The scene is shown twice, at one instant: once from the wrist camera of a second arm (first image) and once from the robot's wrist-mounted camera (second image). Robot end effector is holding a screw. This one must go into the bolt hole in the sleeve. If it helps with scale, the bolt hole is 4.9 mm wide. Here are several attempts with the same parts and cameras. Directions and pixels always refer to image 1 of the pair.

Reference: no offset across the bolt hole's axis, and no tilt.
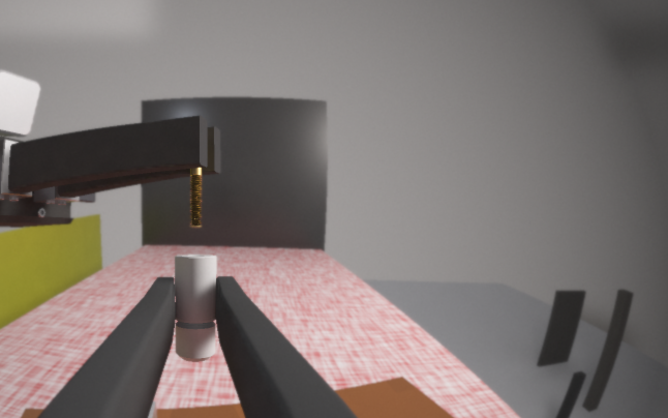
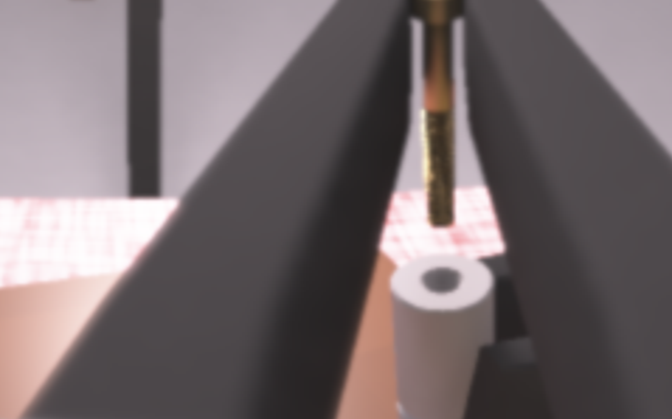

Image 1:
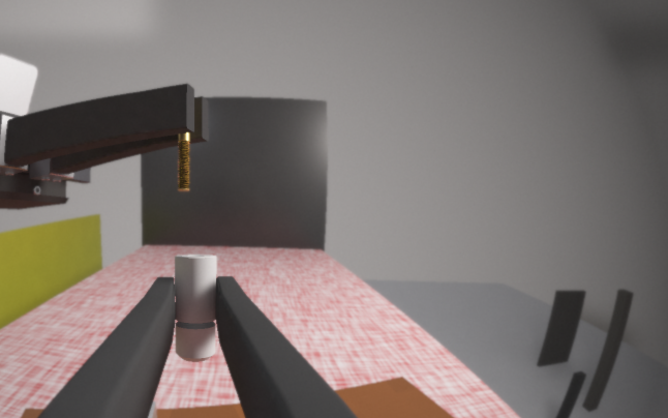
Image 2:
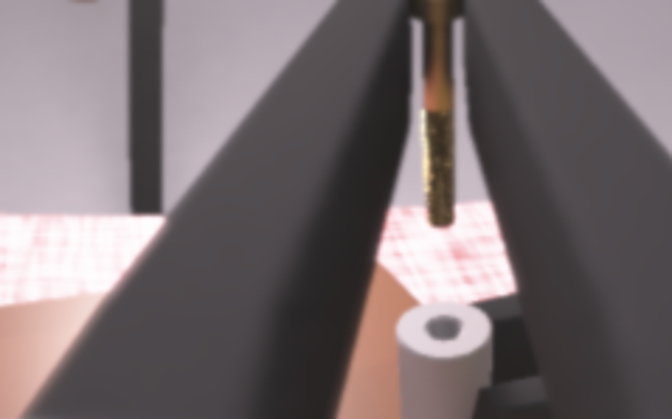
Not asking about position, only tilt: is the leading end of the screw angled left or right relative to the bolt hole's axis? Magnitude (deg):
0.0 degrees

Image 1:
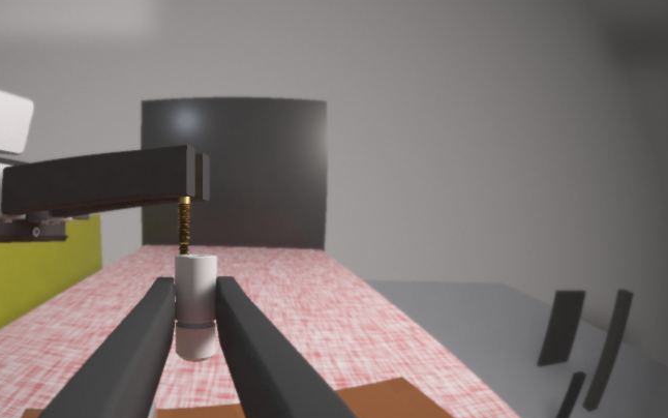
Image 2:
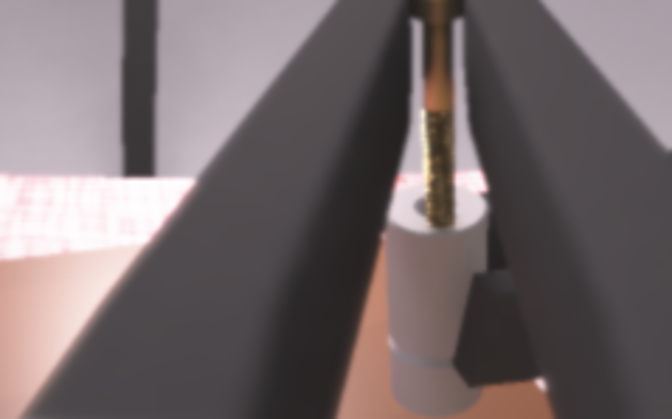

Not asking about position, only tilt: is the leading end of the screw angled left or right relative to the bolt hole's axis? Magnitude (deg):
left, 0.1 degrees

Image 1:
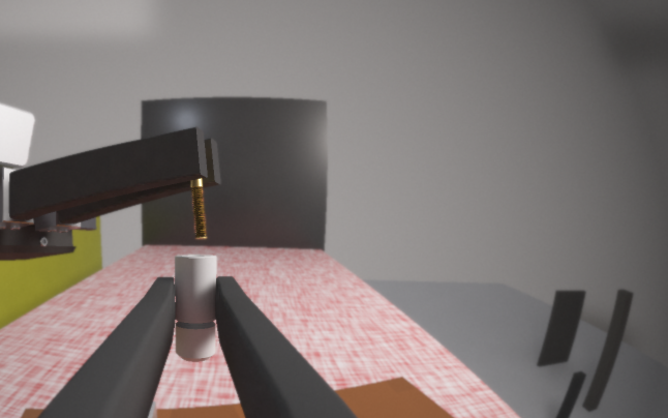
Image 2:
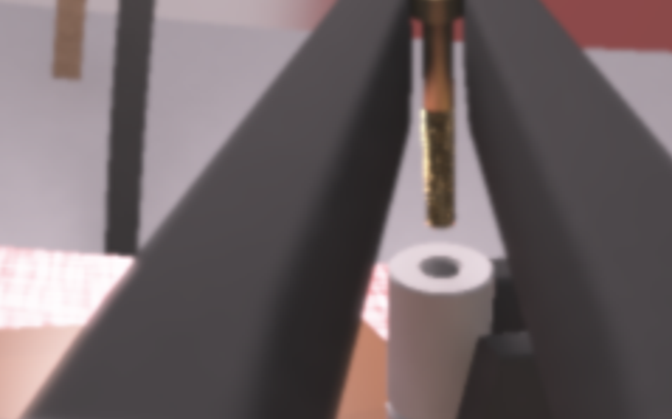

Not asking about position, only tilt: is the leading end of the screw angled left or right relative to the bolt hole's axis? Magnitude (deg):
right, 4.8 degrees

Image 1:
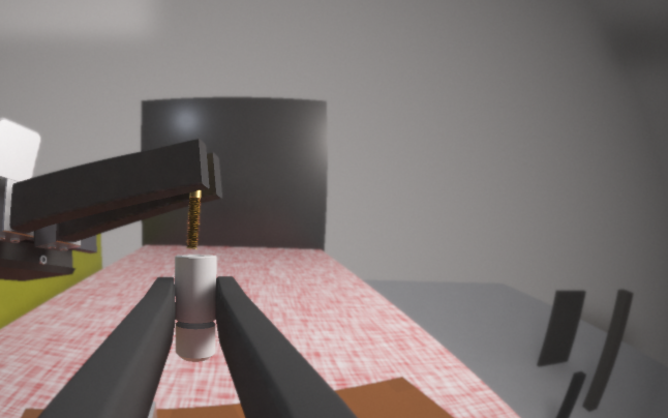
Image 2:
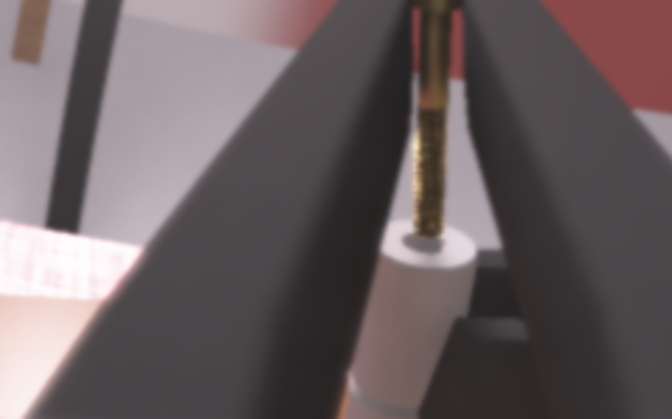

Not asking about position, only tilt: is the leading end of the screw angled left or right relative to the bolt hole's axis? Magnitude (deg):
left, 3.3 degrees

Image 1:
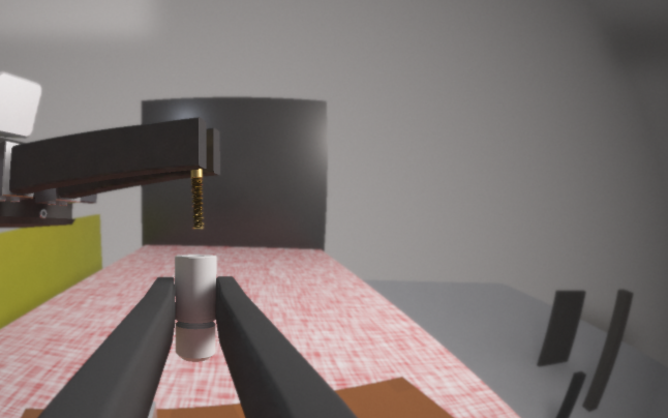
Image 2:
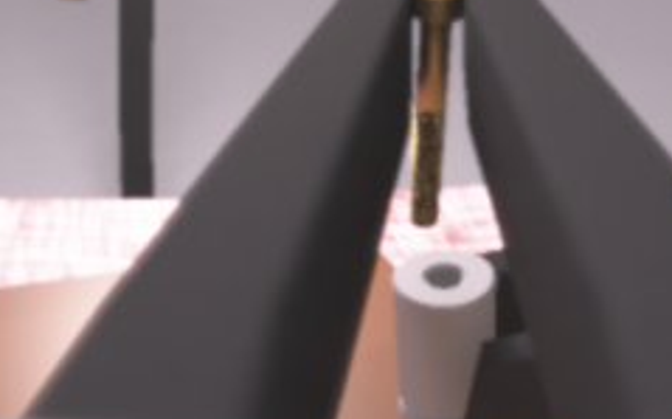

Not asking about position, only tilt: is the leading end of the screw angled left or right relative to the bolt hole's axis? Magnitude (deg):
right, 2.1 degrees
